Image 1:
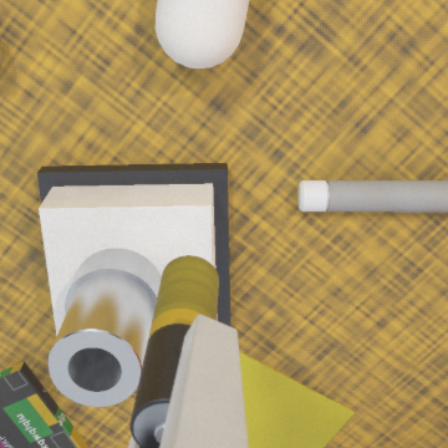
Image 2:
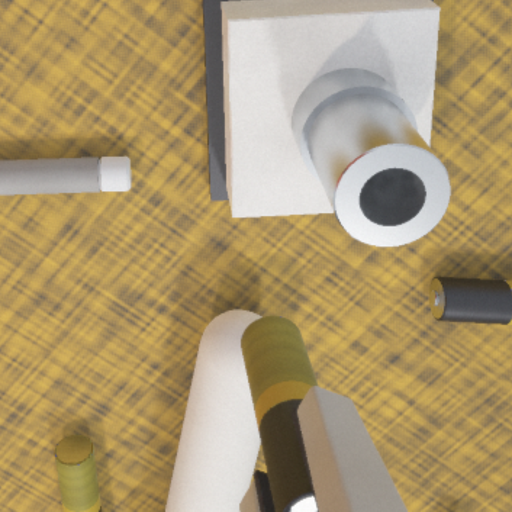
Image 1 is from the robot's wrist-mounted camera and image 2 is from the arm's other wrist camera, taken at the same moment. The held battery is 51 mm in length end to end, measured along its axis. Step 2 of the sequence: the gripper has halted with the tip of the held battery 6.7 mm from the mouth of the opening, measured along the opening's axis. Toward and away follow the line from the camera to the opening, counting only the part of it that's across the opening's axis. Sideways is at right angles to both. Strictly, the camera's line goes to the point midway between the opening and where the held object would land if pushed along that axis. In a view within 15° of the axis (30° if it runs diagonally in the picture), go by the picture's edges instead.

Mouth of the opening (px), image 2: (392, 197)
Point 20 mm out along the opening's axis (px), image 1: (79, 420)
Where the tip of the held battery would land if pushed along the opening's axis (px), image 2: (266, 322)
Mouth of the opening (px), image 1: (94, 370)
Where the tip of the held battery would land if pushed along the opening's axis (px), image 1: (191, 265)
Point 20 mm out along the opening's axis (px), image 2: (421, 247)

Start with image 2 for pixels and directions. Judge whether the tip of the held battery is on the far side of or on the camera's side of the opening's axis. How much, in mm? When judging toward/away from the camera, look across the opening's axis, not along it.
22 mm to the far side

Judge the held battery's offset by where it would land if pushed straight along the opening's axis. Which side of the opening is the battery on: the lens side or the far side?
the far side

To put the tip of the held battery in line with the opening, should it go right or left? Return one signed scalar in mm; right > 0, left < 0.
37

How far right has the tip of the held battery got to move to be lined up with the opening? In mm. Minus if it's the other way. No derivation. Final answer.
37

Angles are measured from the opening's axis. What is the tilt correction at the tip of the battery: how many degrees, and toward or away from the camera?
2° toward the camera
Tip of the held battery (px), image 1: (190, 279)
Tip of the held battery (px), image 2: (271, 340)
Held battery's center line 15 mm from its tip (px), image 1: (185, 315)
